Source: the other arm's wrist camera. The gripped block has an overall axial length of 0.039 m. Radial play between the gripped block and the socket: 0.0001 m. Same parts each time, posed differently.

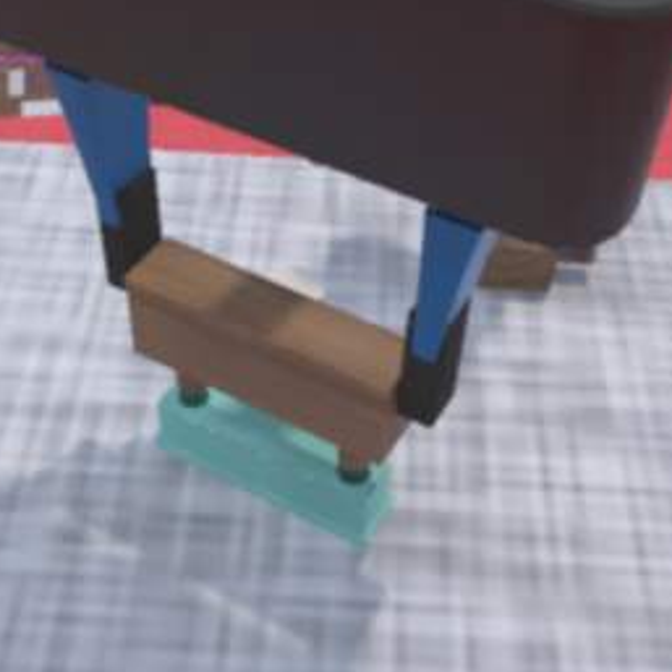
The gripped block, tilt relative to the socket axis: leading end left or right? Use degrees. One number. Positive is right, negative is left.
0
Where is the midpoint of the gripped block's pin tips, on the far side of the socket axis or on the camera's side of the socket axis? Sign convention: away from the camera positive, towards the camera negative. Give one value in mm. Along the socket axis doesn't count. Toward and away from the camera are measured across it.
0.0
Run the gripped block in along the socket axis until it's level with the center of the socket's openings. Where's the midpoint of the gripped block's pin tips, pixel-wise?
(271,432)

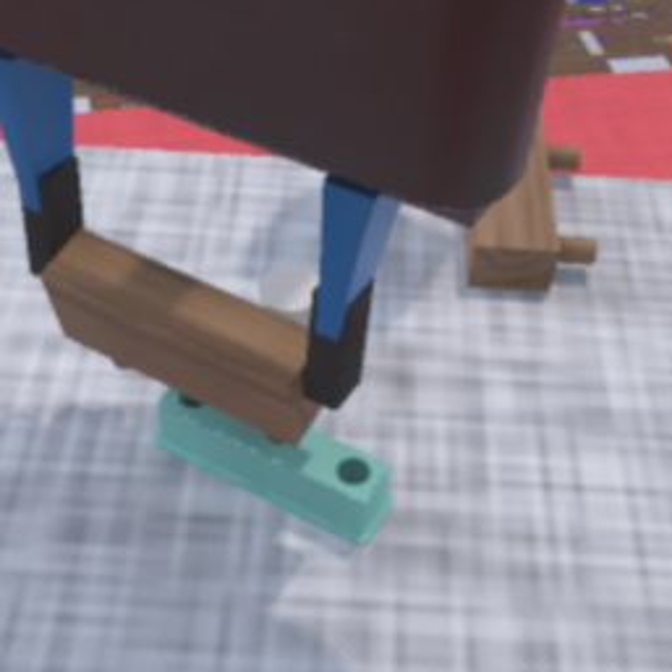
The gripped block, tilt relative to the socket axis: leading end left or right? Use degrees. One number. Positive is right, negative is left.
+5
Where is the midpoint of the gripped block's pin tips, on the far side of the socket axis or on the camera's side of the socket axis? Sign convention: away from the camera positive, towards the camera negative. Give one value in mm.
+13.2
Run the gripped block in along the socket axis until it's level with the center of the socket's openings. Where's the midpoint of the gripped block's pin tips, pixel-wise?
(202,396)

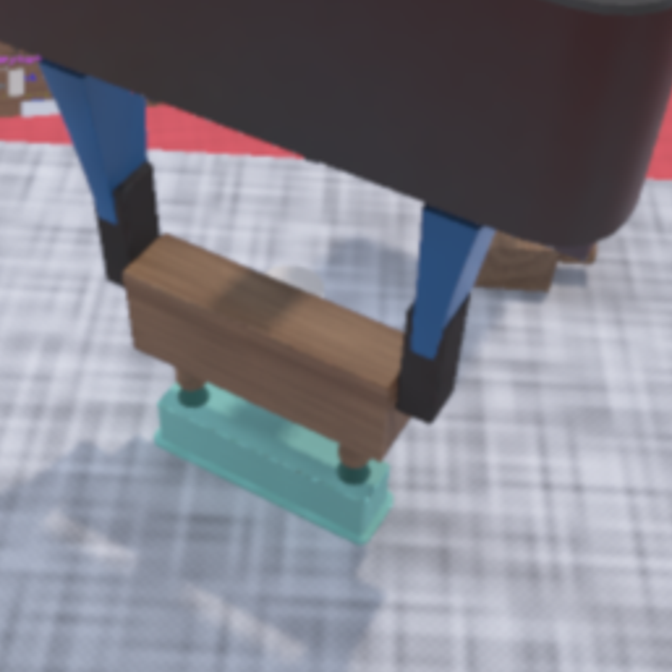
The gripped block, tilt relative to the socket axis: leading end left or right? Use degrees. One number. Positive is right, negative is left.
0
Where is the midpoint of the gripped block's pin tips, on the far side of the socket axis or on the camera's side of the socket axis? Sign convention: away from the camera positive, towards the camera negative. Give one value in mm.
-0.1
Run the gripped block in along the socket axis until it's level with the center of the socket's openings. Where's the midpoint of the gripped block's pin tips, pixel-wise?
(271,432)

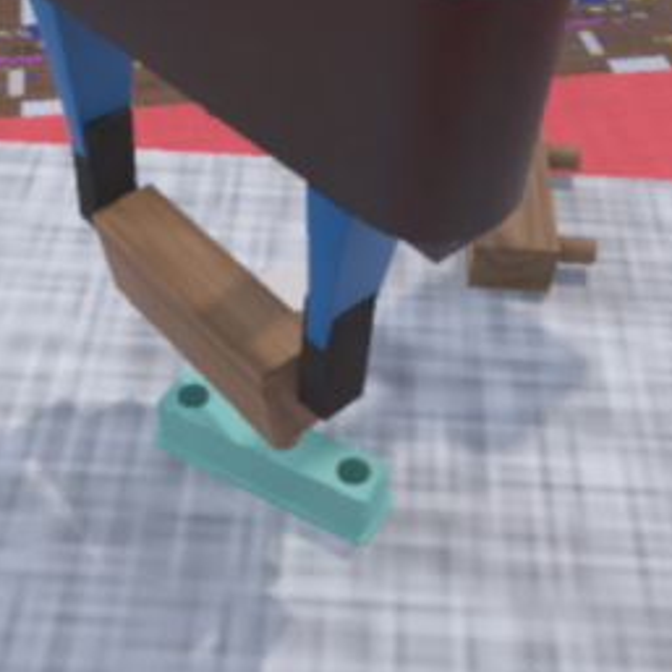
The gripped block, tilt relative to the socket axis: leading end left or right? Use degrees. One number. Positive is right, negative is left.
+7
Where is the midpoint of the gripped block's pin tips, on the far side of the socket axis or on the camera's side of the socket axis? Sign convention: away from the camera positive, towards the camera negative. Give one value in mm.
+8.6
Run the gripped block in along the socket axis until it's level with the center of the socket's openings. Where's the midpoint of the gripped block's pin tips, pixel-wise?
(229,408)

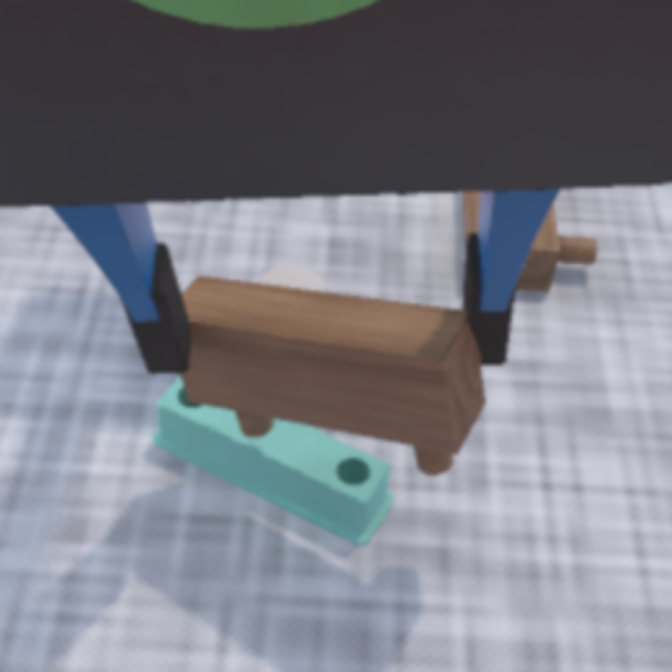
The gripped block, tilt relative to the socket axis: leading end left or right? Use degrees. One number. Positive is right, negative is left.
+14
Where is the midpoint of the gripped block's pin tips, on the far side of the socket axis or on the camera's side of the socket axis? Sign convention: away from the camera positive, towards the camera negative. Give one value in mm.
-14.8
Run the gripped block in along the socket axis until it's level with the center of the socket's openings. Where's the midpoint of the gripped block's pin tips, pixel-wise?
(340,481)

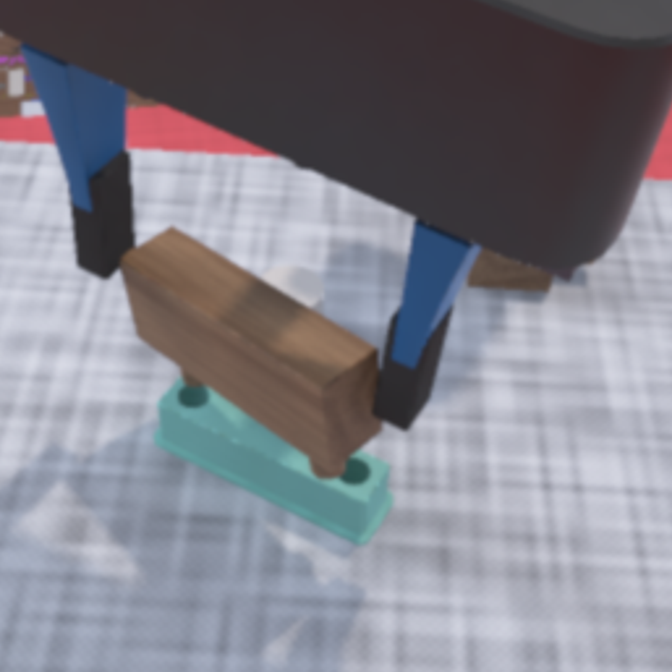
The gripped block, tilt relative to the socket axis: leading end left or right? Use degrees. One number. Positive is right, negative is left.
+6
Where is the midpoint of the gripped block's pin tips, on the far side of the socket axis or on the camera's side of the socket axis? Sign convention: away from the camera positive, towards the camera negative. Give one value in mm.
-2.2
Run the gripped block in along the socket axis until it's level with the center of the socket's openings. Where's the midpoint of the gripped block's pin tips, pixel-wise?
(260,439)

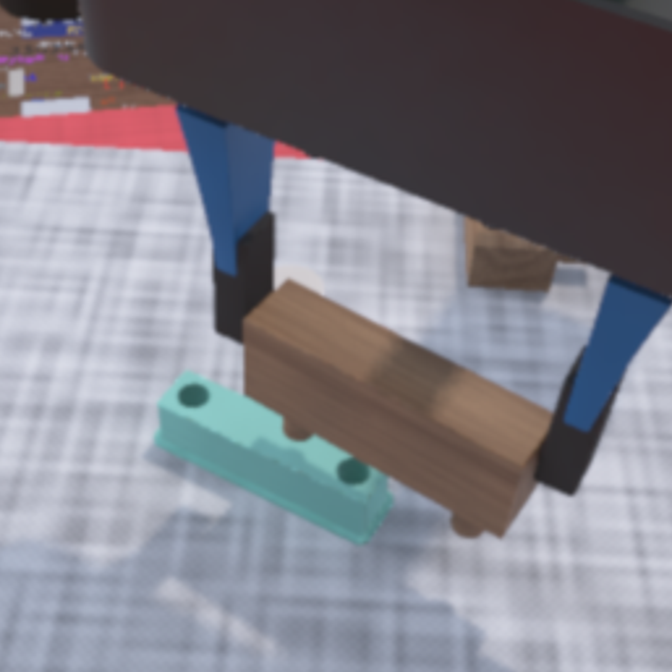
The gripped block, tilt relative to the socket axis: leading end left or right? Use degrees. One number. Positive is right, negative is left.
-1
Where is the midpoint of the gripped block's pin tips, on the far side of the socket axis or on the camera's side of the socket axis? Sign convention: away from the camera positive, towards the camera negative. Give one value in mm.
-17.8
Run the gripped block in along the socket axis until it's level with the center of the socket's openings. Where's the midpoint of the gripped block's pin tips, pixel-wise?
(378,495)

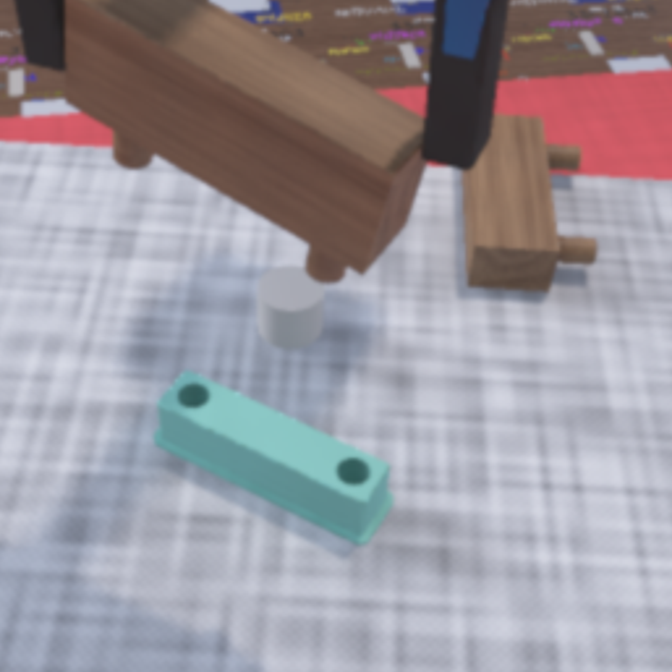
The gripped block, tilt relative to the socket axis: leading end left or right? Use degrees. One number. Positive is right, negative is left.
-8
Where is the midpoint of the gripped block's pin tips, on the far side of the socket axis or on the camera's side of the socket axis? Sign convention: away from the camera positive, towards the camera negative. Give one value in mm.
-1.7
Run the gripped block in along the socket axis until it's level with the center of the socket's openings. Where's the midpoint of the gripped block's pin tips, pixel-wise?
(235,438)
